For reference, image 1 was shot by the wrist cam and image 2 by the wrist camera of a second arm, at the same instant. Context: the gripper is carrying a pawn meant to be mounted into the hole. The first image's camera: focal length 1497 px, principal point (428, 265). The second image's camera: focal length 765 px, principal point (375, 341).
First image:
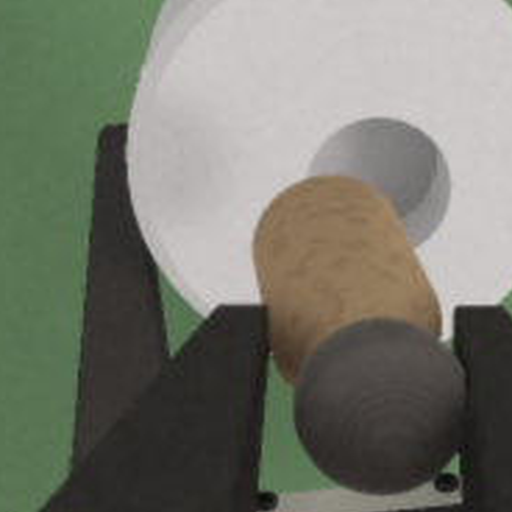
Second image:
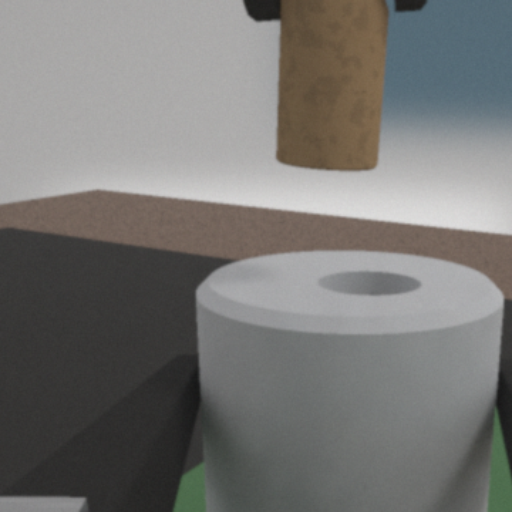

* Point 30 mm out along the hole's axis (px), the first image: (402, 259)
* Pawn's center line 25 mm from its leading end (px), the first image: (354, 325)
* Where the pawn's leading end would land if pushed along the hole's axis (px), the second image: (326, 282)
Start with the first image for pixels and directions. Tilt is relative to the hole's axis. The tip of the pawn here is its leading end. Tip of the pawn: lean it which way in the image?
Right
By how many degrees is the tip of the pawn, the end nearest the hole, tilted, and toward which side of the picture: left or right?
2° to the left
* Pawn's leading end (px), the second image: (326, 164)
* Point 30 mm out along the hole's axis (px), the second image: (373, 119)
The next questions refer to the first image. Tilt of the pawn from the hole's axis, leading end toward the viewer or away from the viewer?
Toward
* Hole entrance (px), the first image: (378, 189)
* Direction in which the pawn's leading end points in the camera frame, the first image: [-0.17, -0.34, 0.92]
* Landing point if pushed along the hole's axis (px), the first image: (318, 196)
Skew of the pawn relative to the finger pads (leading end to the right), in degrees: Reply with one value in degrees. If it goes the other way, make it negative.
-8
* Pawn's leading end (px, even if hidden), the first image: (328, 246)
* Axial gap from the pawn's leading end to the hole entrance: 21.9 mm
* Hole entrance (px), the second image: (369, 282)
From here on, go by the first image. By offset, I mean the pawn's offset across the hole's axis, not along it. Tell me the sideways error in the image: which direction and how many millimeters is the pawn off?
Left, 8.2 mm
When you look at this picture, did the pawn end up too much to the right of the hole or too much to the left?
left
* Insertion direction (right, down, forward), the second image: [-0.03, 0.95, 0.30]
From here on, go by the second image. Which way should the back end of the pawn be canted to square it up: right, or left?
It should be canted left.
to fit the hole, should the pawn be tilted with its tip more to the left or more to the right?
right
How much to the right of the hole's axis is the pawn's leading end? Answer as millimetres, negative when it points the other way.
-8.2
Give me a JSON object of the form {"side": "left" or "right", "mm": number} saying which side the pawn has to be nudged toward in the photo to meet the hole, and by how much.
{"side": "right", "mm": 8.2}
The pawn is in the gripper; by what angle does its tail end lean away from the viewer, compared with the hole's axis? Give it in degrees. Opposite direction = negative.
-2
